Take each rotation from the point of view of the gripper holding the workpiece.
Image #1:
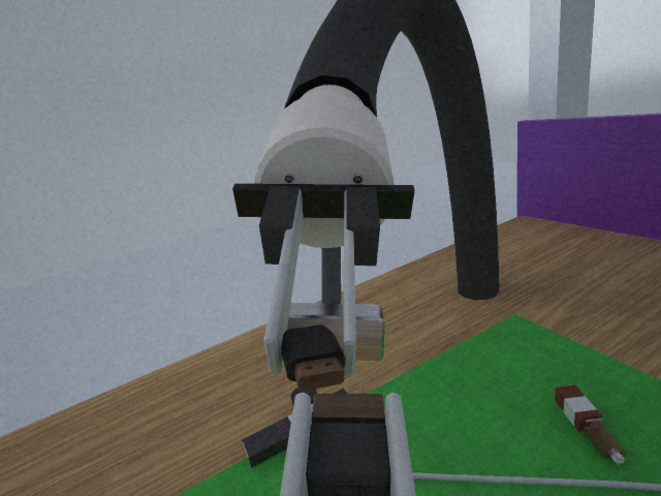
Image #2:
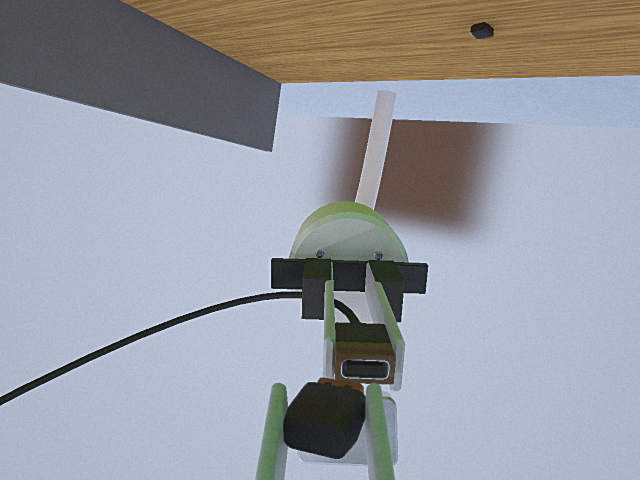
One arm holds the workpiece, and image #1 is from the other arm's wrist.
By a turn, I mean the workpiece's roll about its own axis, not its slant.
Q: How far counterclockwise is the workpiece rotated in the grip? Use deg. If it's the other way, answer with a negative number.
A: -1

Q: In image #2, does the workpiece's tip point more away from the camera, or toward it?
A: Away

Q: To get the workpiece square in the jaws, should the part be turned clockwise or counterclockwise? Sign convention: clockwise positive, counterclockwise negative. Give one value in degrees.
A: -1

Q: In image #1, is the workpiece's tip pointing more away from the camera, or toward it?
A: Toward
